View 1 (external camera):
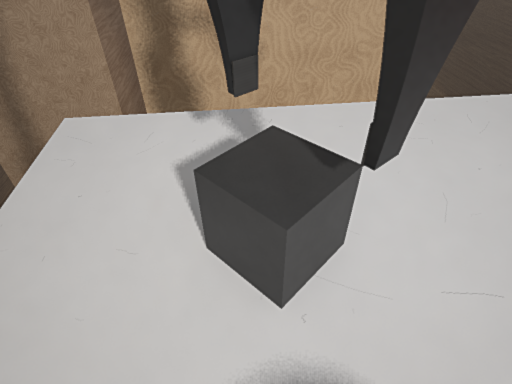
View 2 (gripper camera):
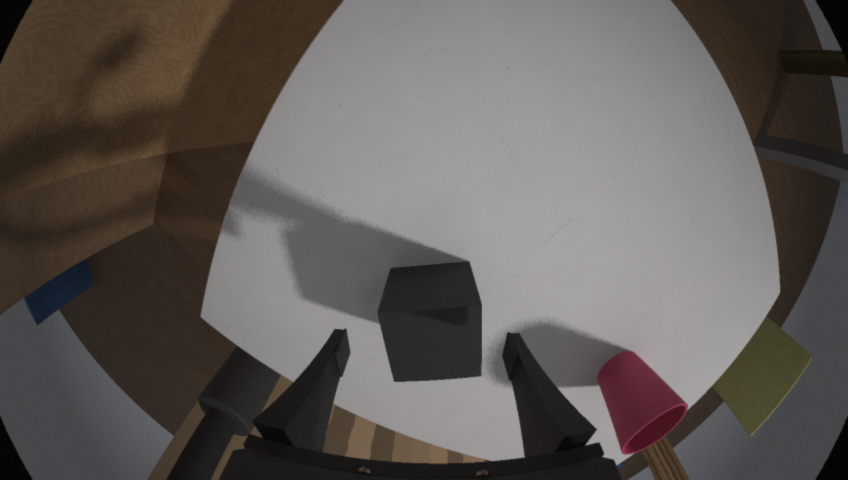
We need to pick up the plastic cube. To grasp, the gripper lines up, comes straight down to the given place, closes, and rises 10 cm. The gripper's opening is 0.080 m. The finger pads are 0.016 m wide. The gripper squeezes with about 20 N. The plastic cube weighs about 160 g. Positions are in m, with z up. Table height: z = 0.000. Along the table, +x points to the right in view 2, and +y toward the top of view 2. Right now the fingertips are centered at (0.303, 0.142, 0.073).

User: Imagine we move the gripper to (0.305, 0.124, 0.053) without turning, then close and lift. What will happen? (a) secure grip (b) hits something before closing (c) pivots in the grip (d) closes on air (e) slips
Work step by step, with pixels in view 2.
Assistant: Open fingertips: (363, 343) and (495, 346)
Their height above the table: 0.053 m
Way in: clear.
The fingers overlap it by 0.003 m from their tips.
Width at the pads: 0.058 m
Once gripped, the pads press on it about 5° from head-on.
Weight: about 160 g
Center of mass: (433, 320), 0.002 m horizontally from the middle of where it's gripped
The pads can hold that.
Answer: a
